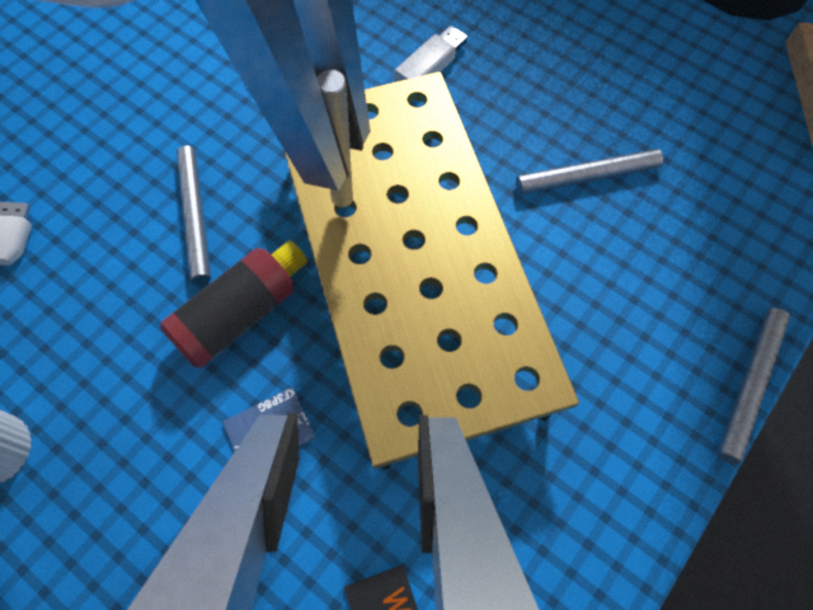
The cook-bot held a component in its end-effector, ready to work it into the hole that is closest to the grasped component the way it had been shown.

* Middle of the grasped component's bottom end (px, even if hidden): (342, 197)
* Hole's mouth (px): (345, 207)
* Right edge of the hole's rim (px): (356, 205)
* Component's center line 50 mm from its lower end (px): (335, 125)
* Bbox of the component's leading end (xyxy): [332, 189, 351, 206]
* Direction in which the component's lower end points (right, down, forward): [-0.04, 0.35, 0.94]
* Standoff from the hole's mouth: 7.2 mm
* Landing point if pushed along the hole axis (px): (343, 207)
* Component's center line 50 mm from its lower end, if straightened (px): (329, 119)
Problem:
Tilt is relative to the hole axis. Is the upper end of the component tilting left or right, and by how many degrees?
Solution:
Right, 2 degrees
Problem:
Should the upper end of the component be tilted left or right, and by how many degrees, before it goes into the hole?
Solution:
Left, 2 degrees
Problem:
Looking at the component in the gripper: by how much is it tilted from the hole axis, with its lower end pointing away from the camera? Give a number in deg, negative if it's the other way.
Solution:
3
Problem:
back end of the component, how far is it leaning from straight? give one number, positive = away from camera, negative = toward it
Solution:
-3°
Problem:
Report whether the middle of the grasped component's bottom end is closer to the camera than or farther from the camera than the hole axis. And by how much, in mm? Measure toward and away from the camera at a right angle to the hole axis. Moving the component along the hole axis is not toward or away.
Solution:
Farther, 0.3 mm
